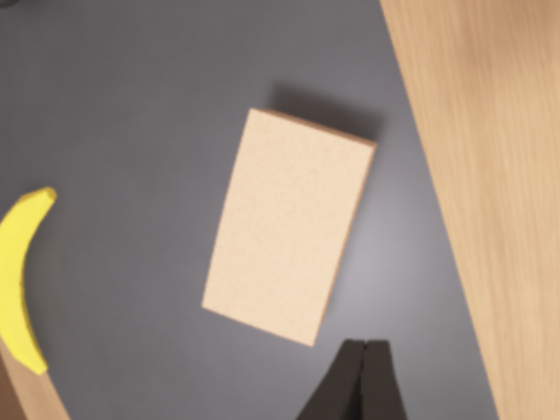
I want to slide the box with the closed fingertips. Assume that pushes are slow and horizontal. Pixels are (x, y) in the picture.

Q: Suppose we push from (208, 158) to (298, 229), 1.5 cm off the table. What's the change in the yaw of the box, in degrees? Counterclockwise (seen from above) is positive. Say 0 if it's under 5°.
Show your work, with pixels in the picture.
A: In the picture, it goes mostly right.
The center of mass is at (288, 225).
The push's line passes through the center of mass.
Pushing right, through the center of mass, slides it with almost no turn.
Answer: 0
